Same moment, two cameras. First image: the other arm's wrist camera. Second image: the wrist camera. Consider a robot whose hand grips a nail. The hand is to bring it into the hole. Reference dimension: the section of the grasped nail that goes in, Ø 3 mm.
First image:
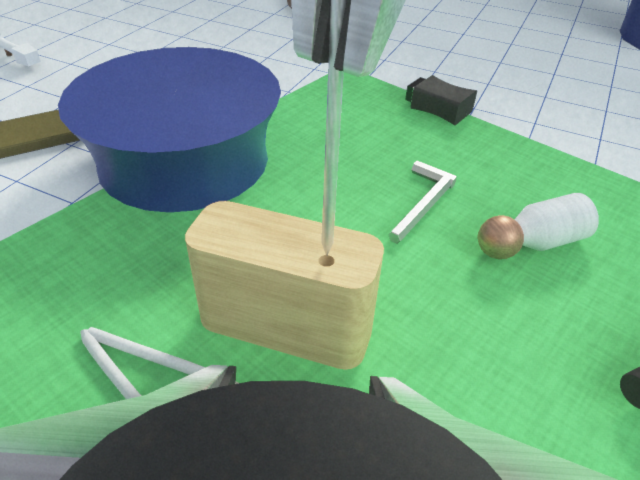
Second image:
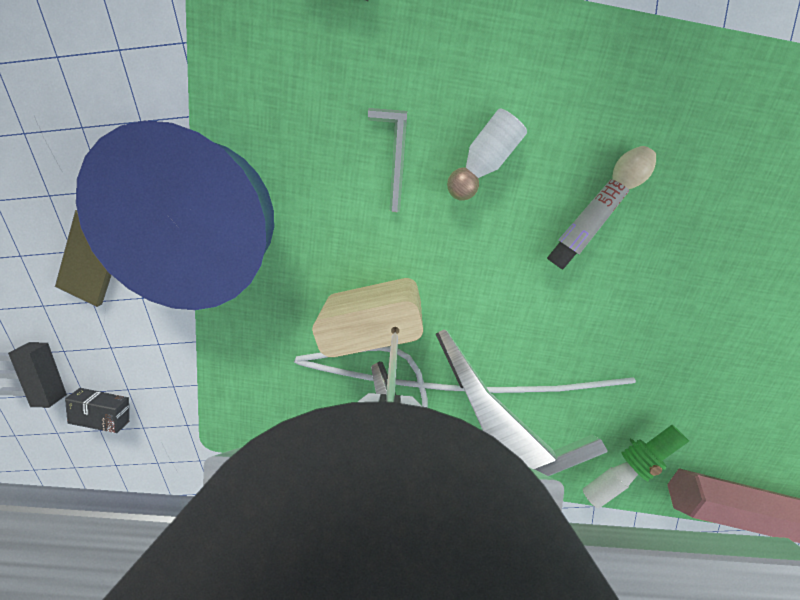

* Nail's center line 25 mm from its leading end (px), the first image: (330, 174)
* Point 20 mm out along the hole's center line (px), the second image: (393, 351)
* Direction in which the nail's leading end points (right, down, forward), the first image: [-0.02, 0.73, 0.68]
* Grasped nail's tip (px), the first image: (326, 255)
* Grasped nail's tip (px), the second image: (395, 332)
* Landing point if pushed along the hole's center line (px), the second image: (395, 330)
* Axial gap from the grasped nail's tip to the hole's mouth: 0.0020 m
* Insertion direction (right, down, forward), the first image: [-0.02, 0.73, 0.68]
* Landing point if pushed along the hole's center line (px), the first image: (326, 260)
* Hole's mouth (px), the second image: (395, 330)
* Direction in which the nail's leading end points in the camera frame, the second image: [0.02, -0.37, 0.93]
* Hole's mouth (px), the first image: (326, 260)
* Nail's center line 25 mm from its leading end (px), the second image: (393, 359)
